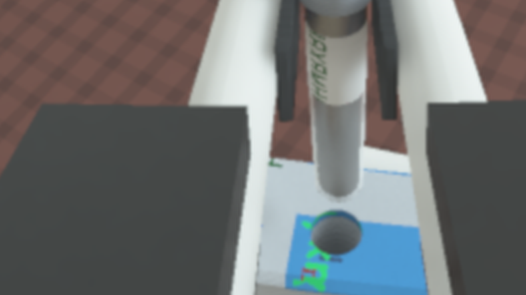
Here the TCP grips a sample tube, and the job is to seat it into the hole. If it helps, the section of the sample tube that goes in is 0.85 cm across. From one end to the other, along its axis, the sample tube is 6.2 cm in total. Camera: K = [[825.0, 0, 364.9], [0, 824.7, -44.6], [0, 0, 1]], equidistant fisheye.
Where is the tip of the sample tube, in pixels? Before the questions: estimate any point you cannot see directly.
(339, 183)

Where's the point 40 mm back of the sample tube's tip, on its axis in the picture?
(336, 42)

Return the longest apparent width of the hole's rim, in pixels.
53 px

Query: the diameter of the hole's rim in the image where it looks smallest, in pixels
46 px

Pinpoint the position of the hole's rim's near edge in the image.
(336, 255)

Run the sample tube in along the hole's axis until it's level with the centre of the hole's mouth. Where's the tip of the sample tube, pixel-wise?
(339, 217)

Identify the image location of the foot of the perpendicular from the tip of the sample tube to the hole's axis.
(335, 198)

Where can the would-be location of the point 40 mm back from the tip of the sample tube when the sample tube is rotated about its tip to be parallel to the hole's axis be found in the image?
(336, 42)

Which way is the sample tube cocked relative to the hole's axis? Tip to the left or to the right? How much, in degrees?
0 degrees

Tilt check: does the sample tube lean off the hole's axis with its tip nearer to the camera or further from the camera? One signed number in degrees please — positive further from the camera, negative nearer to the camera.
0

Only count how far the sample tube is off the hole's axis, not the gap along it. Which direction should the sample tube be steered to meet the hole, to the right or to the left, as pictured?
It should be steered to the left.

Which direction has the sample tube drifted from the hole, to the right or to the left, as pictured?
It has drifted to the right.

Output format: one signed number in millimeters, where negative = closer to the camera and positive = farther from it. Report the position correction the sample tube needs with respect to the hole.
-3.1
